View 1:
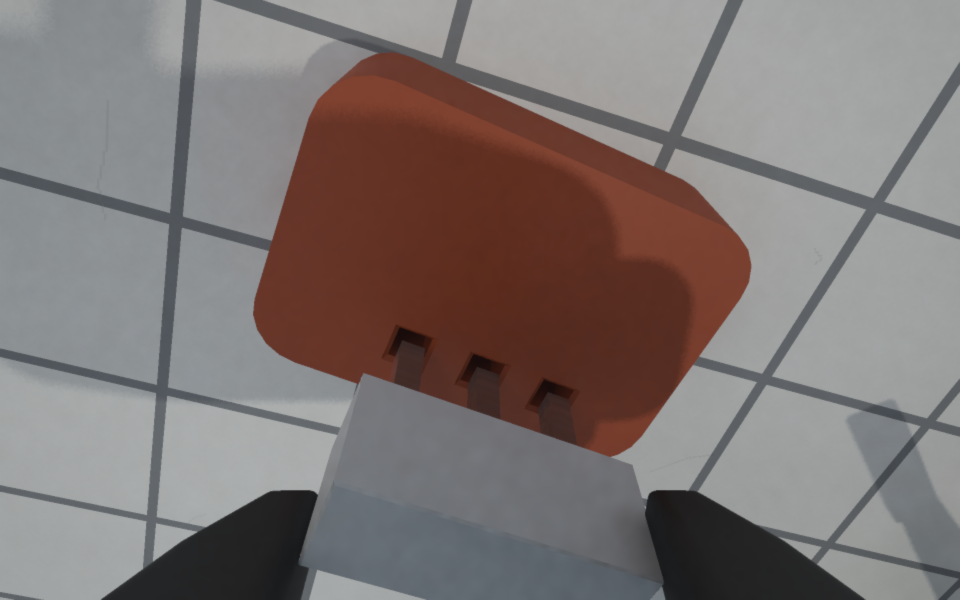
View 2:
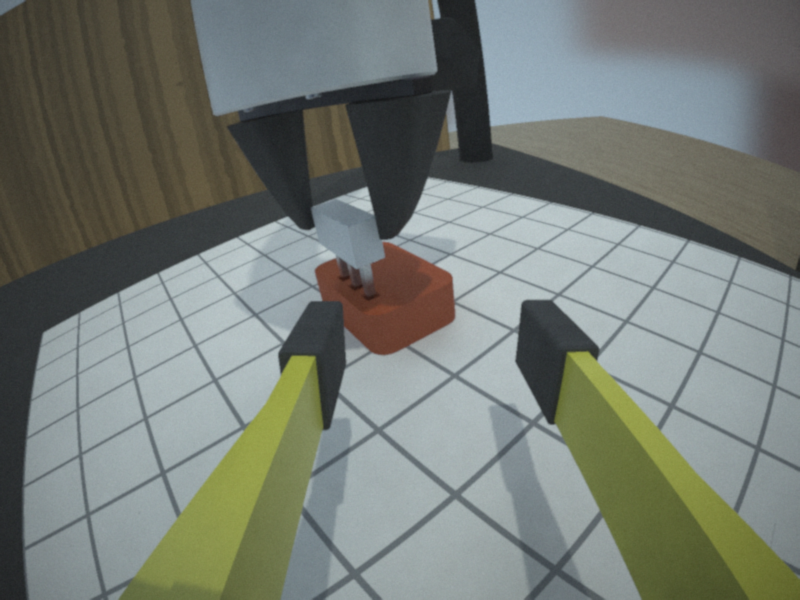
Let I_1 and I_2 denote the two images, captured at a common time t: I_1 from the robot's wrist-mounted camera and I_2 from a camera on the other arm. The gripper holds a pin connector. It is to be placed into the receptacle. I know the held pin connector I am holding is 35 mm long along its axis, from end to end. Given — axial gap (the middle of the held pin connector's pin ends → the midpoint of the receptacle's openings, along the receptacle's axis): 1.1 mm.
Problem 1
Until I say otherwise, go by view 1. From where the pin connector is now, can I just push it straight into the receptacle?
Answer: Yes. It's lined up and straight, so guide it straight in.

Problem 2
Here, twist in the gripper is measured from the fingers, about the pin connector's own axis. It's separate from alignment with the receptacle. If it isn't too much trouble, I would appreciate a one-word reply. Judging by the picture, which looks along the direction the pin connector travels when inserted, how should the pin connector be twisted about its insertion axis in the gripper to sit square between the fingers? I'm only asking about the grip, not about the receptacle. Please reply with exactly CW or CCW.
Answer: CCW

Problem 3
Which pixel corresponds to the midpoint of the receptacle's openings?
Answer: [482, 375]

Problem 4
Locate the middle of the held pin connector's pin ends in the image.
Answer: [483, 379]

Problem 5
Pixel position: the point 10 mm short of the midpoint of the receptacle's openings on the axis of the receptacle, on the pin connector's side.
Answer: [482, 416]

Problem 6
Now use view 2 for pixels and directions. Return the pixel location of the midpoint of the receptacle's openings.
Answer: [357, 285]

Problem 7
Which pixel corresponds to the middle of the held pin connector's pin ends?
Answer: [357, 283]

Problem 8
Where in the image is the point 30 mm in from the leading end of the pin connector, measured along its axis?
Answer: [343, 221]

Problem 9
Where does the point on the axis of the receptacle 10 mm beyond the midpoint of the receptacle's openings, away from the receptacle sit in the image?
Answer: [353, 265]

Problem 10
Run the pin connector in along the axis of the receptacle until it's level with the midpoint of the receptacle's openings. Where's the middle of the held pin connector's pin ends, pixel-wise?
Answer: [357, 285]

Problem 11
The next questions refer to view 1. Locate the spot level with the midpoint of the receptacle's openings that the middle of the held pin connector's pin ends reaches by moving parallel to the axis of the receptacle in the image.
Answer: [483, 375]

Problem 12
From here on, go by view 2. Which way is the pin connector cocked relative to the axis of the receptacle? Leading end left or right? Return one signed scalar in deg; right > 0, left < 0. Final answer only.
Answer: 0
